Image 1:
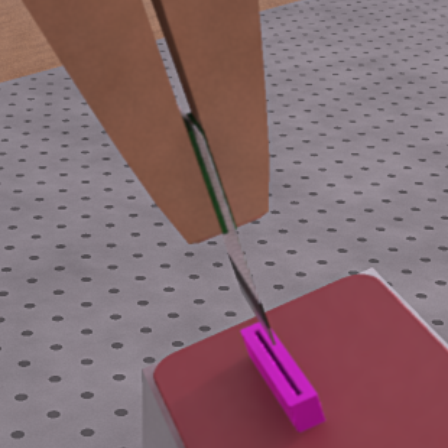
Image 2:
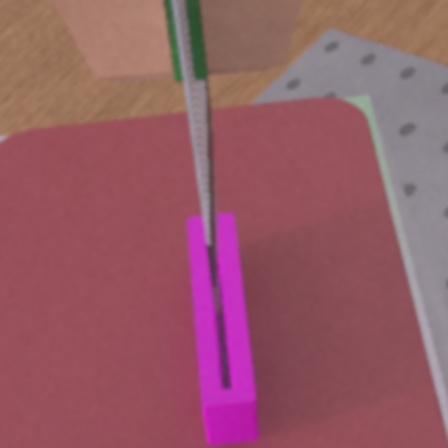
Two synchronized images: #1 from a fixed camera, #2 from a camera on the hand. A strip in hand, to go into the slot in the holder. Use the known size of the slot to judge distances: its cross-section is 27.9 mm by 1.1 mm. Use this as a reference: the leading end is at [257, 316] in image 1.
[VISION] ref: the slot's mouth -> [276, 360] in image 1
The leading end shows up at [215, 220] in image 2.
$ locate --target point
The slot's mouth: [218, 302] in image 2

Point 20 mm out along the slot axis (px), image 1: [250, 286]
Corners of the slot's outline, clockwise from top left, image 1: [253, 331], [258, 329], [301, 392], [296, 394]
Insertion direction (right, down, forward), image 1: [0.33, 0.79, 0.51]
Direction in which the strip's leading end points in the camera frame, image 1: [0.34, 0.83, 0.44]
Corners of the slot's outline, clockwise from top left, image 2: [207, 229], [215, 228], [231, 385], [222, 386]
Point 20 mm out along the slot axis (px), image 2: [202, 164]
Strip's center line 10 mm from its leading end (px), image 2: [205, 148]
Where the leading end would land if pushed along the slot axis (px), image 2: [224, 301]
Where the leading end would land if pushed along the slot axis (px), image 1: [273, 362]
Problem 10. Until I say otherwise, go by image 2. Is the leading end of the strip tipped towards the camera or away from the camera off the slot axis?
Away
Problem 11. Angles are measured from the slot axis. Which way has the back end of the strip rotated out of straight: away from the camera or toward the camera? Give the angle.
Toward the camera, 5°
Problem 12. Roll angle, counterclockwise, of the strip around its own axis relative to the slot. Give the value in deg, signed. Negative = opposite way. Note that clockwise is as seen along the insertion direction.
-3
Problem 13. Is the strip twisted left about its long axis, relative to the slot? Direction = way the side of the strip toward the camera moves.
Yes
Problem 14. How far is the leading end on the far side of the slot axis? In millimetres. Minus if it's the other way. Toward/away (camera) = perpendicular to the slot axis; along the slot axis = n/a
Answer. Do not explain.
0
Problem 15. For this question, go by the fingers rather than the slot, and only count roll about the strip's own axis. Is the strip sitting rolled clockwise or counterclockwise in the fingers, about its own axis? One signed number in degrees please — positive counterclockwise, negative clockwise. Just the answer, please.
0
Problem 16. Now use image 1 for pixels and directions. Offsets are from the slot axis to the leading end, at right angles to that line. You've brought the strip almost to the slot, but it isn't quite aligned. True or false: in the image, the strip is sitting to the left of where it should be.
True
